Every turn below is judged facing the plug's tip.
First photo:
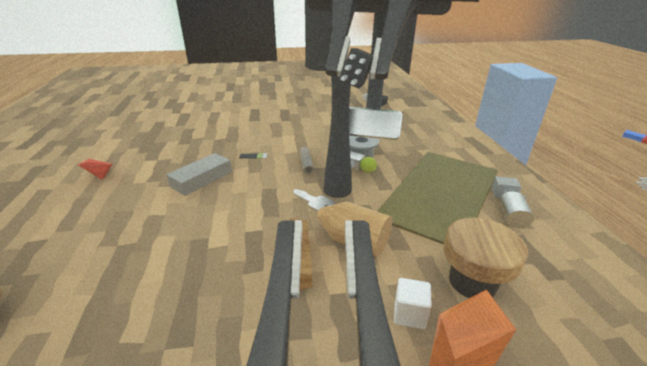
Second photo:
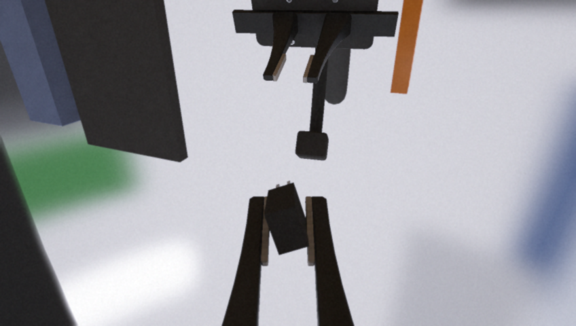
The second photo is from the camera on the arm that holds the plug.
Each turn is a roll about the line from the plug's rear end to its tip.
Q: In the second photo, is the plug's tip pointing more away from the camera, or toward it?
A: Away
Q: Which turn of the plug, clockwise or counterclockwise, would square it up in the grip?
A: Counterclockwise
